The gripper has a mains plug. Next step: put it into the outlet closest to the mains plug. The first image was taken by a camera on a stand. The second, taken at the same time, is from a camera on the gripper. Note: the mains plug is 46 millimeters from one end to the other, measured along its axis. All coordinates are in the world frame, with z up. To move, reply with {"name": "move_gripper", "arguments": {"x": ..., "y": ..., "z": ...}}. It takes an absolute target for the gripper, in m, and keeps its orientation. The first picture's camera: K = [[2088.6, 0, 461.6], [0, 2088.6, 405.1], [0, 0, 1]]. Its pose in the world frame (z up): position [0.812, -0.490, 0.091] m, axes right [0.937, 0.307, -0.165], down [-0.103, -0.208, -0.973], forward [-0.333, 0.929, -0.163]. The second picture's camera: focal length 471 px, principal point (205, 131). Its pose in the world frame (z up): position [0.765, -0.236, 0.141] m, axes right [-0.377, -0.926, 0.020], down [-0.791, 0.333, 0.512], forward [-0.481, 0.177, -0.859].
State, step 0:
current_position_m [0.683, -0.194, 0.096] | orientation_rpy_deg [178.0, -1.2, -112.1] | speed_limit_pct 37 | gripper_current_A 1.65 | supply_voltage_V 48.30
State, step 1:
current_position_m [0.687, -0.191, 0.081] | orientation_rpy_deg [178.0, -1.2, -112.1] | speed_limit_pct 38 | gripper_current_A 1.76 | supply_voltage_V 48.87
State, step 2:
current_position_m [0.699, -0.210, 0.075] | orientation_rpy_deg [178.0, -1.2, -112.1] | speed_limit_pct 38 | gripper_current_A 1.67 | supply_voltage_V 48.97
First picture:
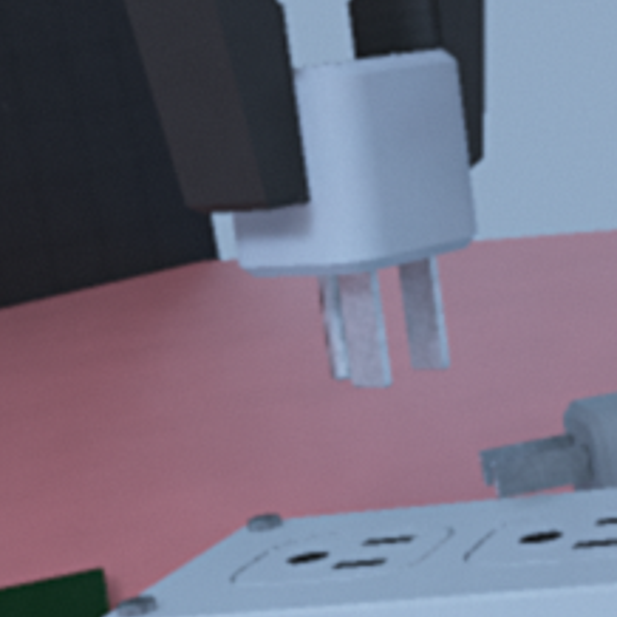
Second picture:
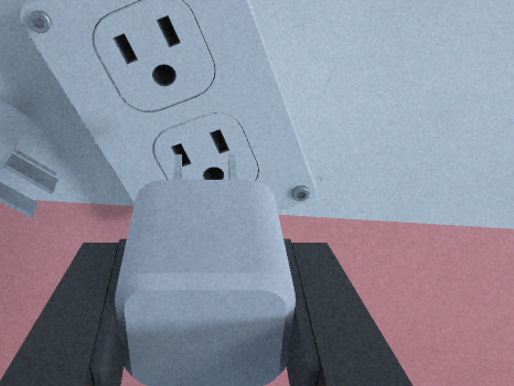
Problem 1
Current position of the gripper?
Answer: [0.699, -0.210, 0.075]
